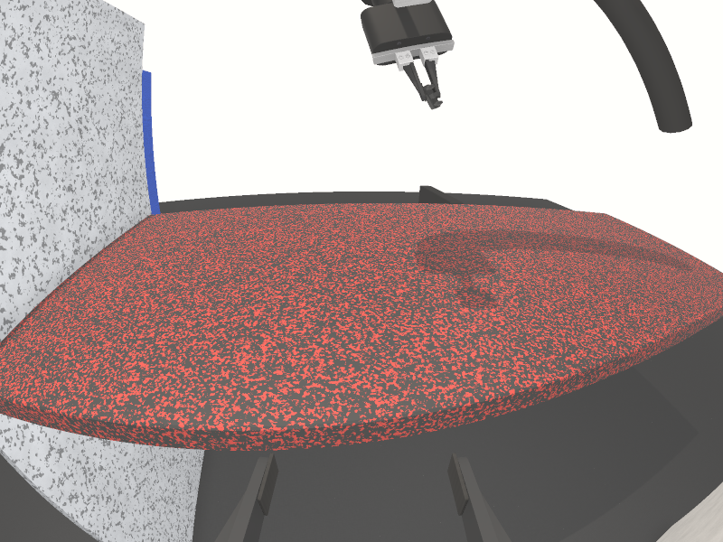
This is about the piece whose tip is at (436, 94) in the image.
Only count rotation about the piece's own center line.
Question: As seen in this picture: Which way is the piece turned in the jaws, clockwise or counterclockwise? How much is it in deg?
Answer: 13° counterclockwise
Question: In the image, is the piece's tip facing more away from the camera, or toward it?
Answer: Toward
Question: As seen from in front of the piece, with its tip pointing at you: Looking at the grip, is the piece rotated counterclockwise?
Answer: Yes
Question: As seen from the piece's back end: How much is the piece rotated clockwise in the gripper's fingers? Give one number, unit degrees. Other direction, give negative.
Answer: 13
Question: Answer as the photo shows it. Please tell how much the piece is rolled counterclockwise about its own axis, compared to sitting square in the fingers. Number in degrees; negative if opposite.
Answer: 13
